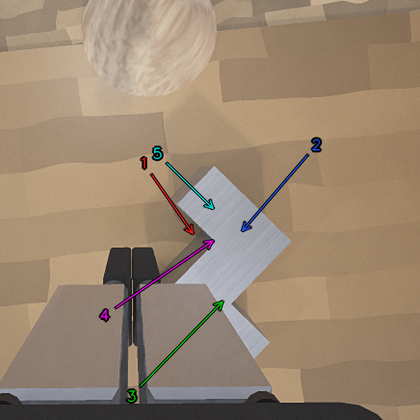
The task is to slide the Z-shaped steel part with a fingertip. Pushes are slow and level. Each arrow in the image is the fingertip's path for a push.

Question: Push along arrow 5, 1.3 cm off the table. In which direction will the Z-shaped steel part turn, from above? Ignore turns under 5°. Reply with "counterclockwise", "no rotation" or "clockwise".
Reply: clockwise
